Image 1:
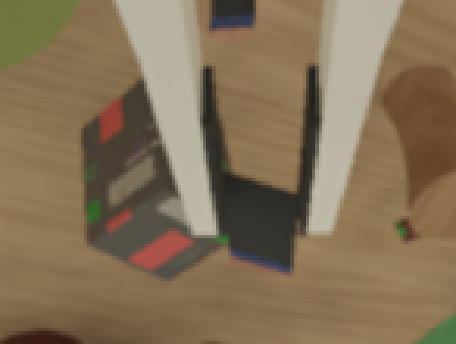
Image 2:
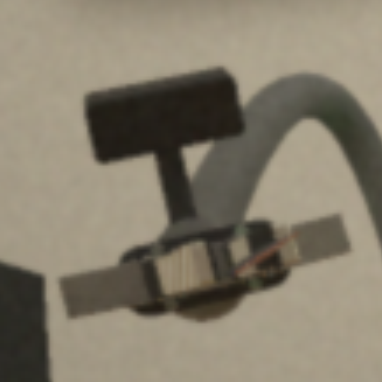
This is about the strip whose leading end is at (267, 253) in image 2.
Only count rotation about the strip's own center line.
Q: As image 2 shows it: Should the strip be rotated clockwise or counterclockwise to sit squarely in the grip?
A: Clockwise
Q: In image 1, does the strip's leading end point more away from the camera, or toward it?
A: Away
